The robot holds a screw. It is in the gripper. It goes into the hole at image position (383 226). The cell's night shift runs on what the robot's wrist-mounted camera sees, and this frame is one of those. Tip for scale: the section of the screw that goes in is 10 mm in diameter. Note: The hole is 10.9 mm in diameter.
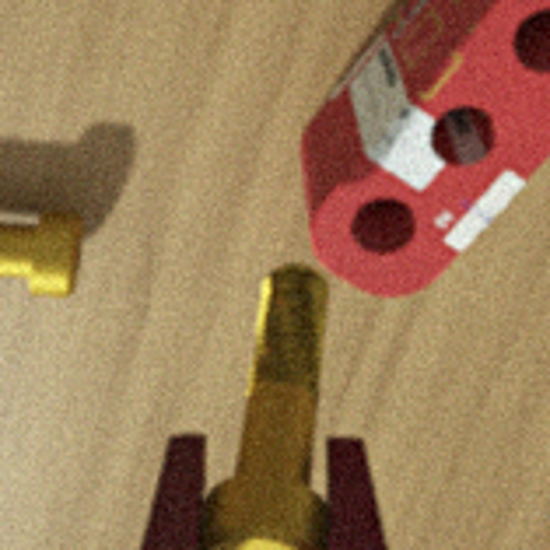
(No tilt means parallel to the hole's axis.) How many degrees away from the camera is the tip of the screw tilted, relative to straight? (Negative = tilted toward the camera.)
-9°
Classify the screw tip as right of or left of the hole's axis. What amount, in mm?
14.8 mm left
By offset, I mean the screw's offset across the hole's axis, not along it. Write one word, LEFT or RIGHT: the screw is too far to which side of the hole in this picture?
LEFT
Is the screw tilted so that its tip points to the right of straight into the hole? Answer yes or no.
yes
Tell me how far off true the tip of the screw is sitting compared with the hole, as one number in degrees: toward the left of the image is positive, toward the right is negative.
-11°
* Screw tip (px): (297, 284)
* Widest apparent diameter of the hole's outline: 67 px
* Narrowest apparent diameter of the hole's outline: 57 px
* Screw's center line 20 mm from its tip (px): (283, 397)
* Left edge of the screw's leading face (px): (266, 285)
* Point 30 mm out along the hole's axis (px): (414, 352)
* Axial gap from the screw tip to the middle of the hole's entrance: 11.9 mm
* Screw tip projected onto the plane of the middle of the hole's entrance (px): (293, 239)
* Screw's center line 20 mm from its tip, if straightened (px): (306, 377)
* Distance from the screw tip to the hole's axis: 14.8 mm
